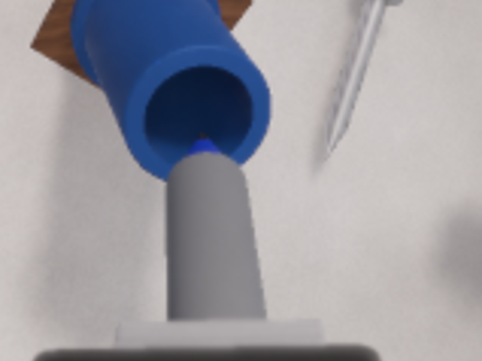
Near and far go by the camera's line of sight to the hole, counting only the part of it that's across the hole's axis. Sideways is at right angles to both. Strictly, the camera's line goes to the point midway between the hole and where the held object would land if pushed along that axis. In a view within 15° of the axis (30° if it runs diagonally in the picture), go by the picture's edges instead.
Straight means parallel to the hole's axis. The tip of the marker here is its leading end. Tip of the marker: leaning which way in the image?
Right

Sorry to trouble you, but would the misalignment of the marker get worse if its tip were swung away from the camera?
Yes

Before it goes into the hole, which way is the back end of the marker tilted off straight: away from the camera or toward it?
The back end is tilted 5° toward the camera.

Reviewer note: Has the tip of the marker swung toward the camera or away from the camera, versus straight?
The tip has swung 5° away from the camera.

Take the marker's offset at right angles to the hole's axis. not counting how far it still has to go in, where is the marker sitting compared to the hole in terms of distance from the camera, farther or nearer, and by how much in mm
farther, 2.2 mm

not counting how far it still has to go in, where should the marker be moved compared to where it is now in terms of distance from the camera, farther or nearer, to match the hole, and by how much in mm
nearer, 2.2 mm
